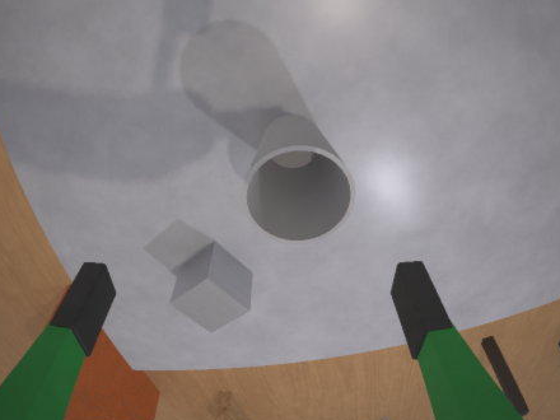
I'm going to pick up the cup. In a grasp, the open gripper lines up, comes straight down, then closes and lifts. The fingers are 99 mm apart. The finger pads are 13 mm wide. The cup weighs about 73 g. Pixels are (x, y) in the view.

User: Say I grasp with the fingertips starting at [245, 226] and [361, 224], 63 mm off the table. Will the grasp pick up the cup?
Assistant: No.
